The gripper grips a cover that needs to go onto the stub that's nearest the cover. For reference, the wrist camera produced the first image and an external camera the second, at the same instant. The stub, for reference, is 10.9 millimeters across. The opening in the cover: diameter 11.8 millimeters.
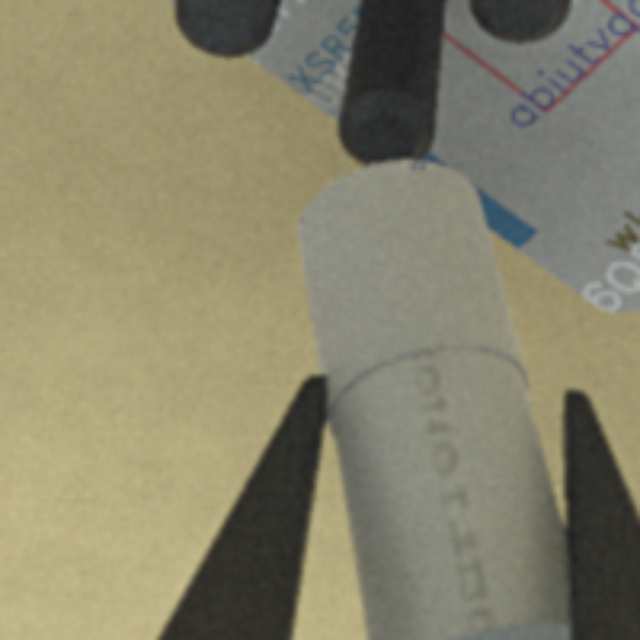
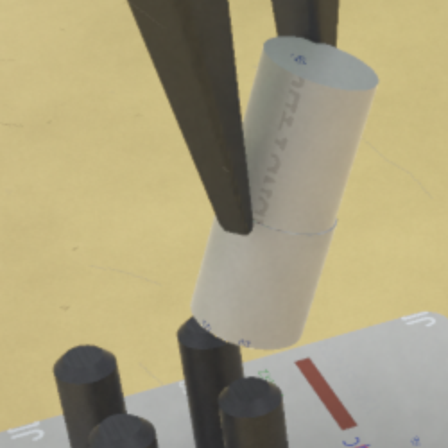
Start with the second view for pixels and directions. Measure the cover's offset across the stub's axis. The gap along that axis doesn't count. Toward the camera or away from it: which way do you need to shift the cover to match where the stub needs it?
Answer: Toward
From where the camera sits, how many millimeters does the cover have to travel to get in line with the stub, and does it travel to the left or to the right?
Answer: 1.1 mm, to the left
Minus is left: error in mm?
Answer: 1.1 mm
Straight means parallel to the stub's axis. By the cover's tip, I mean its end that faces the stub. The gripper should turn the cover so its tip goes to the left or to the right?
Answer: So the tip goes to the right.
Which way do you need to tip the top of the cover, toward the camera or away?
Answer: toward
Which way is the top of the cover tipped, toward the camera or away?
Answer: away
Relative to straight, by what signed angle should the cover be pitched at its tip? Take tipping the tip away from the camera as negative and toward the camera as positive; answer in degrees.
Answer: -3°
